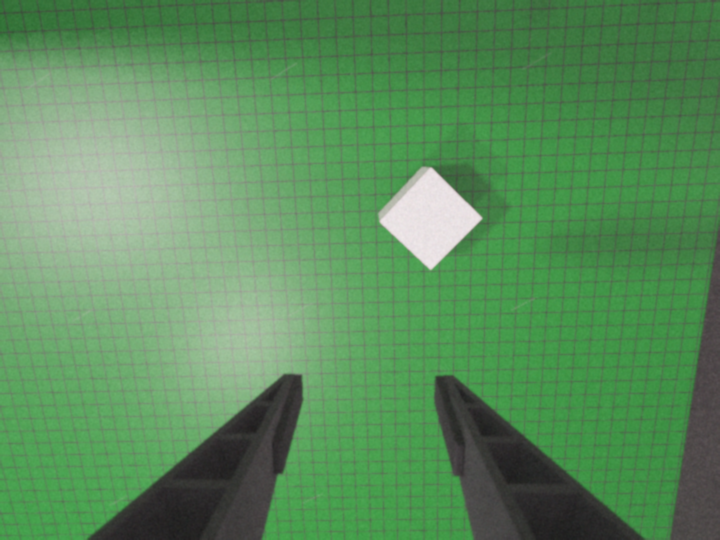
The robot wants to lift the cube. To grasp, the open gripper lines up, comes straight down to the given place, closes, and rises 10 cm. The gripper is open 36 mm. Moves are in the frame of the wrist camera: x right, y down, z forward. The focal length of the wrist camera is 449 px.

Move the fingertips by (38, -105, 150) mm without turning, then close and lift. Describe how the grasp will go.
The fingers miss it, and close on air.

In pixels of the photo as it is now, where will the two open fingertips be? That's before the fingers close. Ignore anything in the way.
(396, 151) and (455, 151)

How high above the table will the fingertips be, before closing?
12 mm

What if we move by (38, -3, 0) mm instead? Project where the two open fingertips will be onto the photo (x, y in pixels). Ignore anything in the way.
(441, 376) and (573, 377)

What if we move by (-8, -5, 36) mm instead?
(293, 347) and (394, 347)
